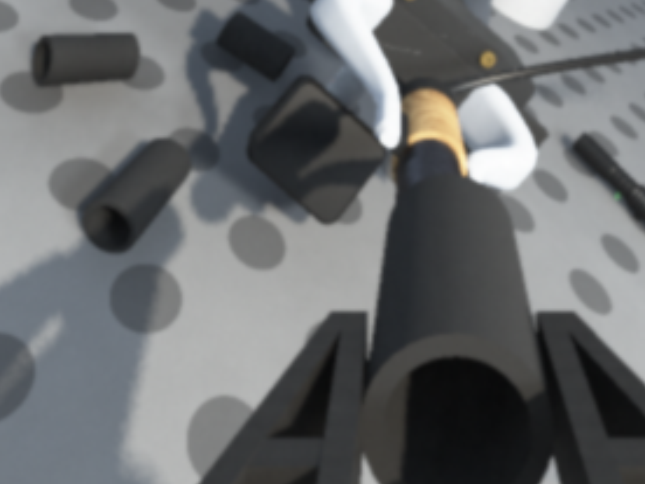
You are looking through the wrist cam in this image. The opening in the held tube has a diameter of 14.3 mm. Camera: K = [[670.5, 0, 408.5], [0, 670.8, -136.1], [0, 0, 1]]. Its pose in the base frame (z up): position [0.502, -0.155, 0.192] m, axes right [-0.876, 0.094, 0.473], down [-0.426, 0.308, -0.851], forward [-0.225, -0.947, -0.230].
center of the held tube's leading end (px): (450, 236)
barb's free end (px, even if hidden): (431, 207)
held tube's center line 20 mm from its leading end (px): (453, 333)
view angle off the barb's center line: 27 deg
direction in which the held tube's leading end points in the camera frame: [0.04, 0.00, 1.00]
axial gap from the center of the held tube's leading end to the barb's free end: 29.6 mm
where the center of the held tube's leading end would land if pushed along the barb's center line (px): (440, 149)
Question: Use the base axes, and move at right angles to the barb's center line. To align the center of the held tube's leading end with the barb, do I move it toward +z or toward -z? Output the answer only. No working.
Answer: -z
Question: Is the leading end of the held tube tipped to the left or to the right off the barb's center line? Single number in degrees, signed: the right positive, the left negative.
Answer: 2
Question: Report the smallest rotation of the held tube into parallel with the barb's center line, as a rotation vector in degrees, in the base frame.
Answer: [1, -1, 2]
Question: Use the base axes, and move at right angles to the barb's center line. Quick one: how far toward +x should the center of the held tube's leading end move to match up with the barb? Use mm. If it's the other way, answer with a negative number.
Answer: -3.2
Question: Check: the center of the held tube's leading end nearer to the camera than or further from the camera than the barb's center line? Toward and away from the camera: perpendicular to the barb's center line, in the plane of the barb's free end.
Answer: nearer
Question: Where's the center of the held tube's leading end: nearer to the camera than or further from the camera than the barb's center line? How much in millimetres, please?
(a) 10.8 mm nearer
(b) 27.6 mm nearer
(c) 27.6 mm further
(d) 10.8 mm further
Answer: a
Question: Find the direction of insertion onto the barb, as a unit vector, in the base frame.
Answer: [-0.22, -0.95, -0.23]
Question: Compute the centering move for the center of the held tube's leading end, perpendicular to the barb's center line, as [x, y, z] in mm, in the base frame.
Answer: [-3.2, 3.2, -10.1]
